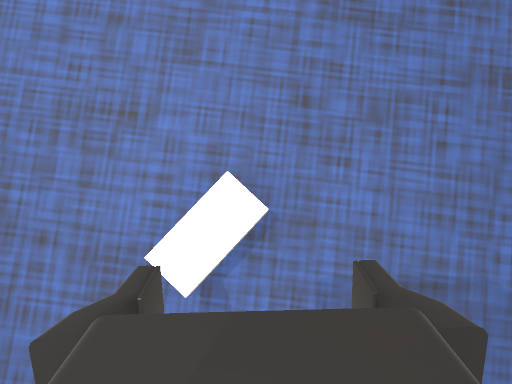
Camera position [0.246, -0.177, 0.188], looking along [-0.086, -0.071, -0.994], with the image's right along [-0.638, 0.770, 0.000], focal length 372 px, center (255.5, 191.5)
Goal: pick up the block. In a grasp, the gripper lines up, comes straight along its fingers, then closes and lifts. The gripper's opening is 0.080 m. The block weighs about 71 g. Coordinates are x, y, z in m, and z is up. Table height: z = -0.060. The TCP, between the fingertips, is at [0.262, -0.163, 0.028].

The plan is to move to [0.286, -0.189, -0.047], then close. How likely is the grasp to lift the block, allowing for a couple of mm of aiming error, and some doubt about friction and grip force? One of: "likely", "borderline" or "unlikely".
borderline

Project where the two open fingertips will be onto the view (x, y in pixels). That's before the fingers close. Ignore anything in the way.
[135, 274] and [264, 270]

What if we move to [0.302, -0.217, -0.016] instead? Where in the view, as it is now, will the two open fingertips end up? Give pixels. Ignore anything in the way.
[59, 269] and [207, 265]

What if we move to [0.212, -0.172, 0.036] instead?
[219, 181] and [412, 176]

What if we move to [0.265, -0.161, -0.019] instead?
[183, 282] and [330, 278]

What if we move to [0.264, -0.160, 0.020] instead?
[168, 292] and [349, 287]
